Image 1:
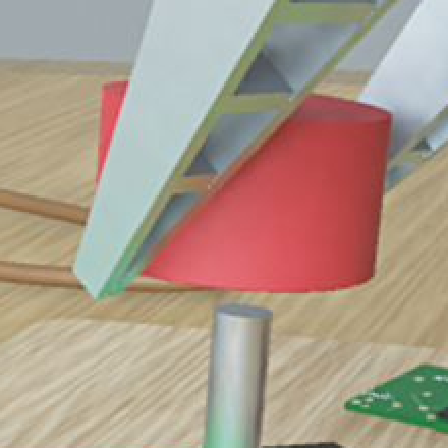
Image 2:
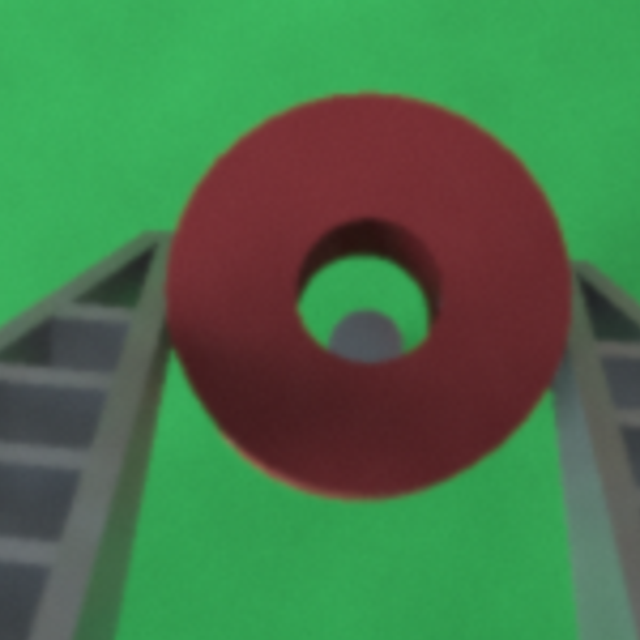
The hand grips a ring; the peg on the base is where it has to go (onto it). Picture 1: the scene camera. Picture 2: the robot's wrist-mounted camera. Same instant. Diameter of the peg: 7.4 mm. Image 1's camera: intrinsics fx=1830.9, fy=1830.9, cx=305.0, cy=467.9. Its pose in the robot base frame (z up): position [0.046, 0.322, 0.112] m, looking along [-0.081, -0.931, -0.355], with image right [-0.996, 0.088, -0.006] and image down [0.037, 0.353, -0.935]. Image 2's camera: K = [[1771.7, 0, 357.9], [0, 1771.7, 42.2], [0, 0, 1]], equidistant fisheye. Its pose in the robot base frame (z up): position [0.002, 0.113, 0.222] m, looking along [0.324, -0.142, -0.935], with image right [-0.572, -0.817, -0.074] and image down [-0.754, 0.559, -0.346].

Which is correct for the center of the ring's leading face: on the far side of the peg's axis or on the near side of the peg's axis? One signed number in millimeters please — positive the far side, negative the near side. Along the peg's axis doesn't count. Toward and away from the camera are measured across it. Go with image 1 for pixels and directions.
0
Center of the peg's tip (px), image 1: (243, 310)
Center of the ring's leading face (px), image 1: (233, 261)
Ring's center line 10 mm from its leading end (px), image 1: (240, 179)
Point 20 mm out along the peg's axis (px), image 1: (257, 148)
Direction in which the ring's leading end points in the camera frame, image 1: [-0.10, 0.95, 0.30]
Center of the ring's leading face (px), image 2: (362, 320)
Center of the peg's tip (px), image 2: (366, 345)
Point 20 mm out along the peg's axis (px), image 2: (373, 317)
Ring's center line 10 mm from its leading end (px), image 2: (366, 305)
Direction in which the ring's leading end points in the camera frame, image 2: [-0.03, 0.29, 0.96]
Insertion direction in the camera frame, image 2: [-0.03, 0.29, 0.96]
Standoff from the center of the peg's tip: 6 mm
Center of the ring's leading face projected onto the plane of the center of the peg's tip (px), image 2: (360, 329)
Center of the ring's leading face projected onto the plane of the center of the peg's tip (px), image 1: (229, 308)
